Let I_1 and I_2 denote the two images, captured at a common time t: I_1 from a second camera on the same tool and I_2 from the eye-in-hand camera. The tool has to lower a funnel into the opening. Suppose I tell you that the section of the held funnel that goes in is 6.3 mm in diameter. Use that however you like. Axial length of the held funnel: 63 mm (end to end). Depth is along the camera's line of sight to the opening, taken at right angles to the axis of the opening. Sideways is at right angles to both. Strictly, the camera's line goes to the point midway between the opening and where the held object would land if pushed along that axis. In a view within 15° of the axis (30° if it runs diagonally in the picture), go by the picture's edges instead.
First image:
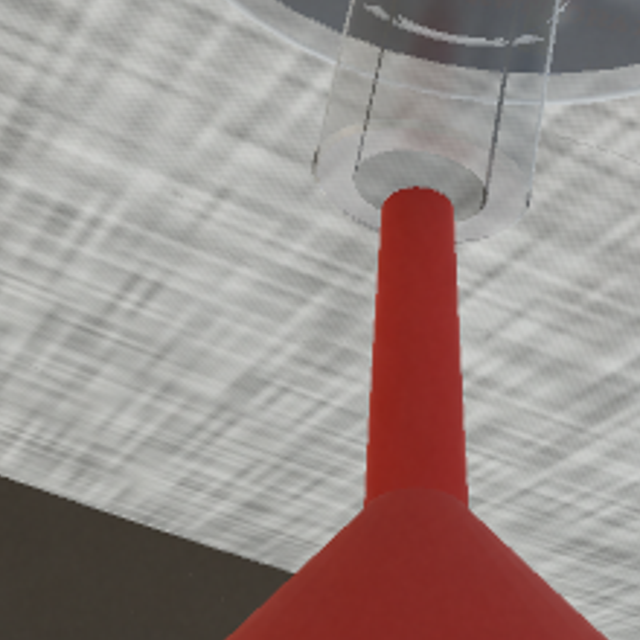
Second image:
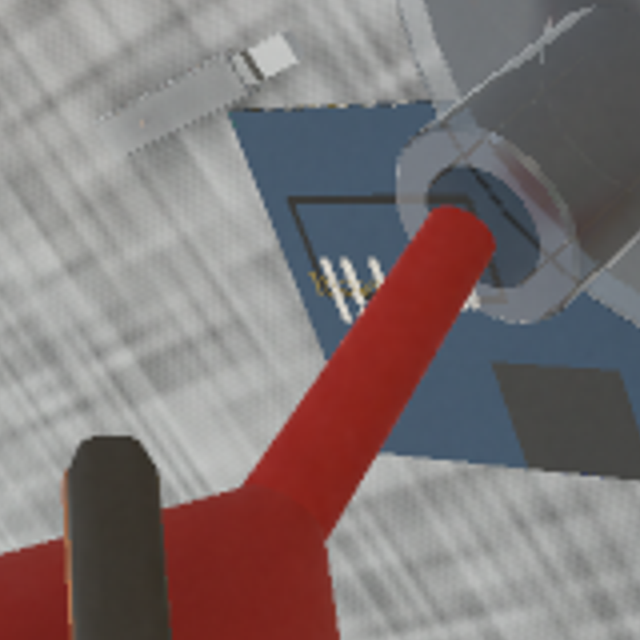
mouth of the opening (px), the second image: (482, 227)
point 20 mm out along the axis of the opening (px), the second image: (295, 384)
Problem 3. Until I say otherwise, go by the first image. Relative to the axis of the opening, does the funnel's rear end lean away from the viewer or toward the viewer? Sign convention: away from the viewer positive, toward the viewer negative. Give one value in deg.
-13.6
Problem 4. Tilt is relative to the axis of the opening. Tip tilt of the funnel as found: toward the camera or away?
As found, the tip is tilted 13.6° away from the camera.
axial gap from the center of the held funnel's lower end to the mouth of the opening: 1.6 mm
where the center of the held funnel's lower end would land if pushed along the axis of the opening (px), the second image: (475, 222)
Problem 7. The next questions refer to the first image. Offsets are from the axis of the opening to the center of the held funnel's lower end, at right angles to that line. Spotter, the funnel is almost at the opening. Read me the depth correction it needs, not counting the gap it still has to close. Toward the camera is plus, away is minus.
+0.6 mm
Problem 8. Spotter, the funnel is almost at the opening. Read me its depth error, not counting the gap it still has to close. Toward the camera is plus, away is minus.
-0.6 mm
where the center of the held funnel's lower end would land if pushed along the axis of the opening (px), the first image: (421, 193)
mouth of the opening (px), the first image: (420, 188)
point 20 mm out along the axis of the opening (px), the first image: (372, 453)
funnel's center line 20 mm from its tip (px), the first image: (416, 448)
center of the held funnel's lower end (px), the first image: (417, 212)
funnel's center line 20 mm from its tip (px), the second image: (319, 457)
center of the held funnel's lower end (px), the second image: (461, 233)
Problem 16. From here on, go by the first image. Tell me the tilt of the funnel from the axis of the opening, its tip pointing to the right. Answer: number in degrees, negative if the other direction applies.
-7.1
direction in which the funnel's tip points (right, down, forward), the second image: [0.54, -0.72, 0.43]
